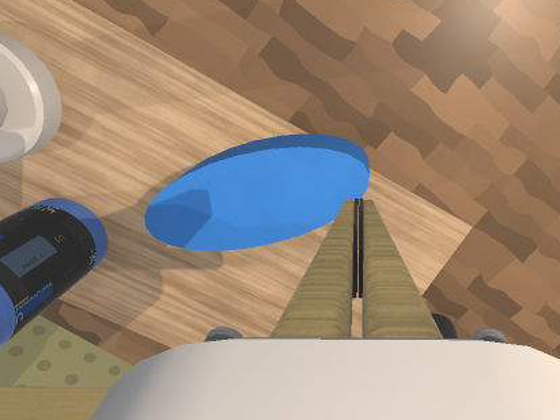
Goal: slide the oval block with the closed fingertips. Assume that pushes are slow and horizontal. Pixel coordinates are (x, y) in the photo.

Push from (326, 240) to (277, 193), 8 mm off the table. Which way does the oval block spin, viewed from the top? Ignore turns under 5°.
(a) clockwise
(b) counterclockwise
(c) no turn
c
